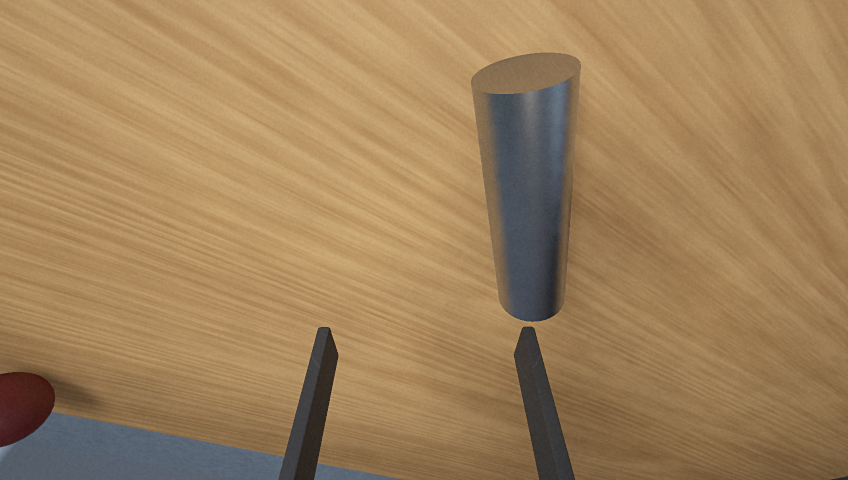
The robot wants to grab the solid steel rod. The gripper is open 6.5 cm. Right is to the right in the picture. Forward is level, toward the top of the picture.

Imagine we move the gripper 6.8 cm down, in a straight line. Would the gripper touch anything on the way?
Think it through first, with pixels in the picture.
Path of the gripper's tip: (426, 340) to (425, 220)
Height above the table: 7.9 cm to 1.1 cm
After 4.7 cm, a finger hits the solid steel rod at (507, 235).
Answer: Yes.
